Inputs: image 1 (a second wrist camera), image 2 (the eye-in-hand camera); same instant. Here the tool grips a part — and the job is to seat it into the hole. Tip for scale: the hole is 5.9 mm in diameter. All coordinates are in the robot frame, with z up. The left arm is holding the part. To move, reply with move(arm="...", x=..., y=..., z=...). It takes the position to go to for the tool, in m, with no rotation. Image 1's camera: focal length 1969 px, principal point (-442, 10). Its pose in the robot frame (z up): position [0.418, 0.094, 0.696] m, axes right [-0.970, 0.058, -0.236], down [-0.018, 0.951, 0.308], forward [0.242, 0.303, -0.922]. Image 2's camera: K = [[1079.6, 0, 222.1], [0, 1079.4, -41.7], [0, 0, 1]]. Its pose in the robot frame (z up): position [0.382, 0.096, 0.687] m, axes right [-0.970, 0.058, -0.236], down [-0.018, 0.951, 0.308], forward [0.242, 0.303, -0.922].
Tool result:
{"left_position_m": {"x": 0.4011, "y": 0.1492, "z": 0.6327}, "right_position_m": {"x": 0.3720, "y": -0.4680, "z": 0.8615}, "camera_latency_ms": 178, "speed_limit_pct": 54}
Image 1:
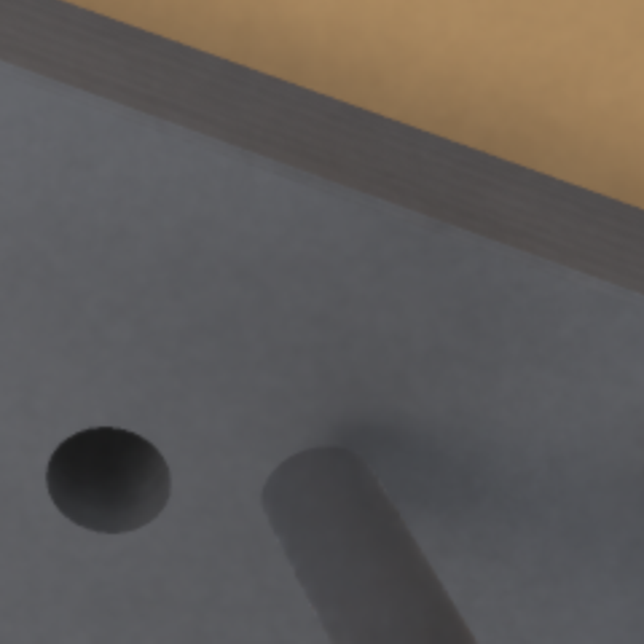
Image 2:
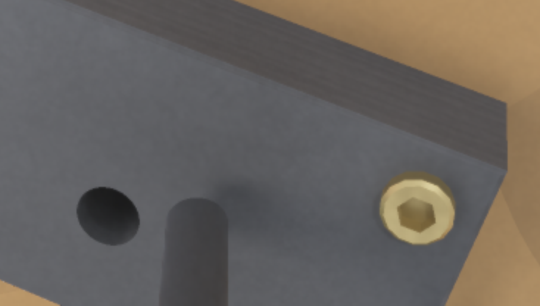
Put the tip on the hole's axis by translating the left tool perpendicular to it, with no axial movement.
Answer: move(arm="left", x=0.4103, y=0.1512, z=0.6327)
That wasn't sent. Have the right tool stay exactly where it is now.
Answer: move(arm="right", x=0.3720, y=-0.4680, z=0.8615)
